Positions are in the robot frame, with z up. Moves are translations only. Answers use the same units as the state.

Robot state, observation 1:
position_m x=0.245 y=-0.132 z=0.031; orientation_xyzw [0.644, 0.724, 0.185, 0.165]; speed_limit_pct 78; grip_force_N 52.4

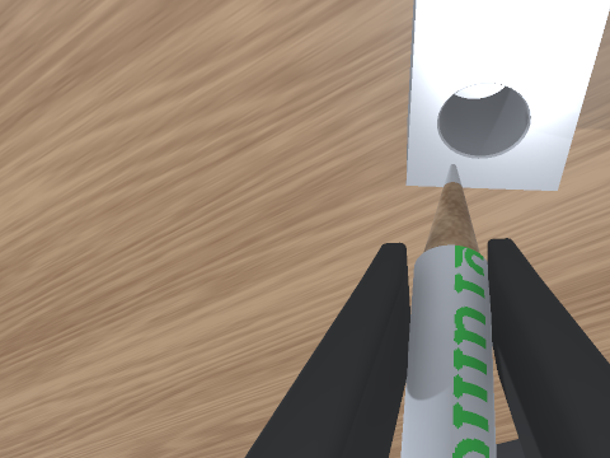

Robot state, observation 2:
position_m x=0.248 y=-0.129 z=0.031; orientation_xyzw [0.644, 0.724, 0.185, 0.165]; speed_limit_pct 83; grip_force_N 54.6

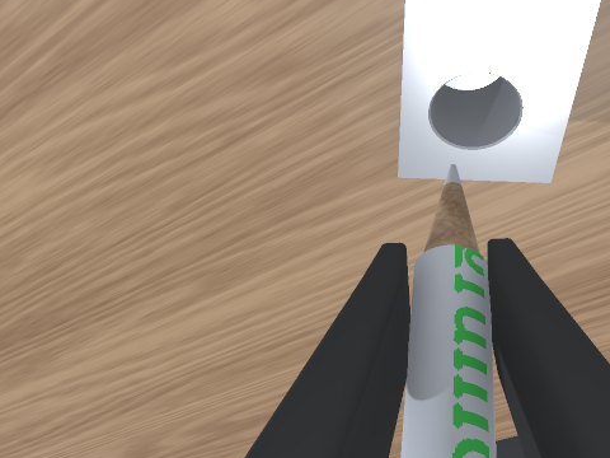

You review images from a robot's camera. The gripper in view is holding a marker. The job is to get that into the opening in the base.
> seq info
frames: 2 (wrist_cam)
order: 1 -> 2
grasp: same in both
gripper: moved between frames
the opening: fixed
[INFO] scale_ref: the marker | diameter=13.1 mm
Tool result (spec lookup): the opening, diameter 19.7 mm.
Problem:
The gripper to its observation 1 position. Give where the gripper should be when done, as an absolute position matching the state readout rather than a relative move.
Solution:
x=0.245 y=-0.132 z=0.031
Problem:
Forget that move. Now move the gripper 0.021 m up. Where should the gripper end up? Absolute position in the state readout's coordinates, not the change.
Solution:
x=0.248 y=-0.129 z=0.052
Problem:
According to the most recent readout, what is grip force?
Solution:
54.6 N
